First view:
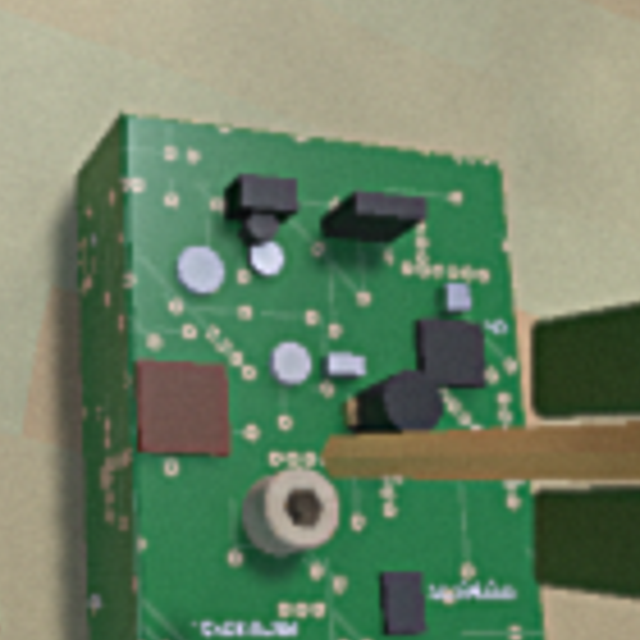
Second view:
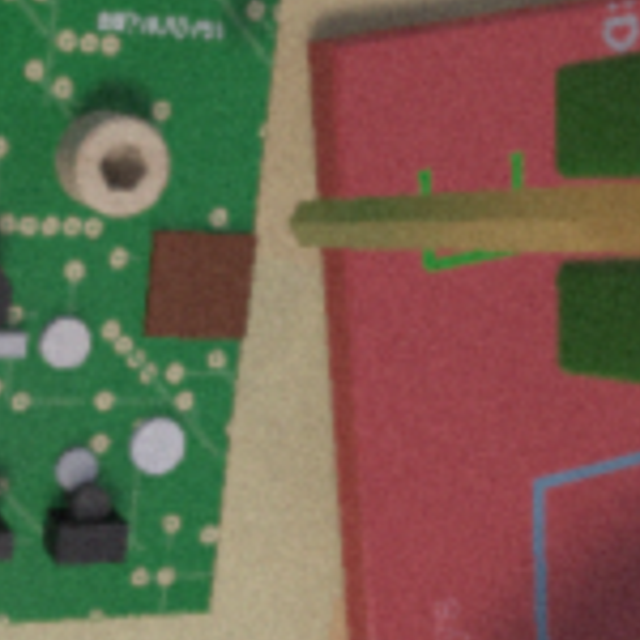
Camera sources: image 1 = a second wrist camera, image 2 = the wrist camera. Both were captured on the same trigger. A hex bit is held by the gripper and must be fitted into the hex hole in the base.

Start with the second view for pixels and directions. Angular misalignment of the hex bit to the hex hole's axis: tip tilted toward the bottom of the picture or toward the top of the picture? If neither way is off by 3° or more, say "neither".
Down
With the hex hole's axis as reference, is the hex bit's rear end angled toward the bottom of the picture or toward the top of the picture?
Up
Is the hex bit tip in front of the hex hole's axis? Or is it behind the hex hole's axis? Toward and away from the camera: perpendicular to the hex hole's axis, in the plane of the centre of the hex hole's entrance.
Behind
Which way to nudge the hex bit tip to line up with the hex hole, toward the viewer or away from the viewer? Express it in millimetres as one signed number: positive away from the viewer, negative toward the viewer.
-7.7
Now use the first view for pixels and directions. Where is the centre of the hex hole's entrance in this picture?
[304, 507]
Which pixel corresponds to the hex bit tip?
[339, 457]
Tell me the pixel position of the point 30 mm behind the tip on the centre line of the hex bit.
[576, 452]
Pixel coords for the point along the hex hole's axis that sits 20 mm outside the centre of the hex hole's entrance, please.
[409, 475]
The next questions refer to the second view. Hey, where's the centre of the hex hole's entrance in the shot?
[124, 167]
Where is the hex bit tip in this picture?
[310, 223]
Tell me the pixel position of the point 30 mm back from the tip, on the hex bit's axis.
[578, 218]
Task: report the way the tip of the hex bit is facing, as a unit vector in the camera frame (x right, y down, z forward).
[-0.28, -0.01, 0.96]
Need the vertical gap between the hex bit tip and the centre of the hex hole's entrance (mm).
20.7 mm
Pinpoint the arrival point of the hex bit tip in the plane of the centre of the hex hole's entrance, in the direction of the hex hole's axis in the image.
[200, 185]
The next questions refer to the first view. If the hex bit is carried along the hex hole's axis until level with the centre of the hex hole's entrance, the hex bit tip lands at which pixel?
[239, 493]
